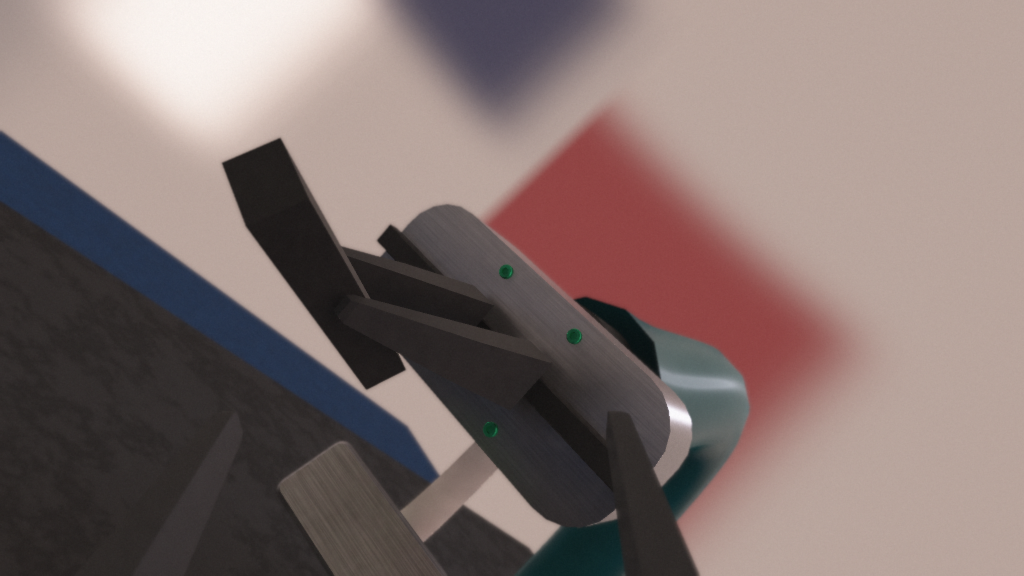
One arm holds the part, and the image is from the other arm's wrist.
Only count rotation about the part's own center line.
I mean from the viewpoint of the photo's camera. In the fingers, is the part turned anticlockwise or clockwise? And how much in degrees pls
Clockwise, 13 deg
